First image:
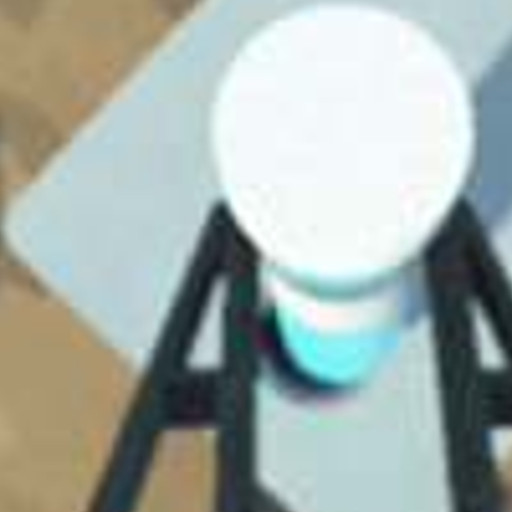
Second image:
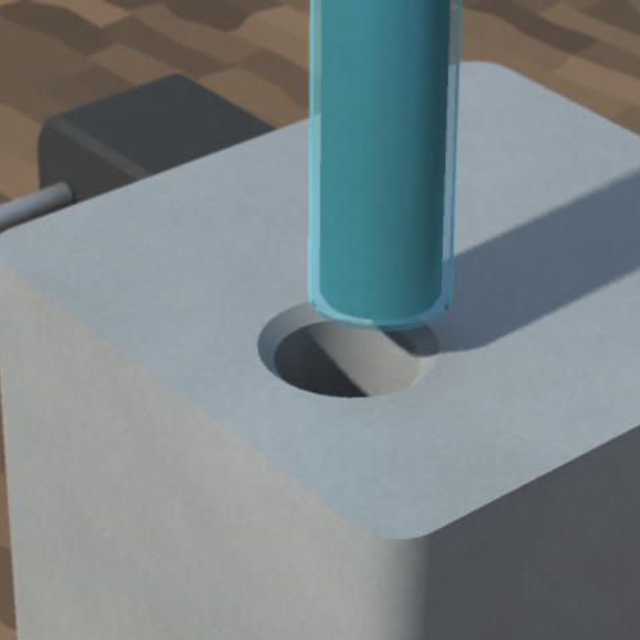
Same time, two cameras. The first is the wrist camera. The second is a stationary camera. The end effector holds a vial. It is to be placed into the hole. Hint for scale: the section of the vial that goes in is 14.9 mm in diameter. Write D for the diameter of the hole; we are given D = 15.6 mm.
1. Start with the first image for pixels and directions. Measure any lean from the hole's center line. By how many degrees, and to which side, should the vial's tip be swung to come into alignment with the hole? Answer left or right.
2 degrees, left
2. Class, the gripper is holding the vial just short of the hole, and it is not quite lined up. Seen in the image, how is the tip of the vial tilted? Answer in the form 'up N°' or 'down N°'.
down 9°
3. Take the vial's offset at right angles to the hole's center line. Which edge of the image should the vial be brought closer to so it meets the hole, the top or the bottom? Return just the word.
bottom
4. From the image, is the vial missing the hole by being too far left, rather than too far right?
No
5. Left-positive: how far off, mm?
-3.0 mm
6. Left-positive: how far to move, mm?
3.0 mm
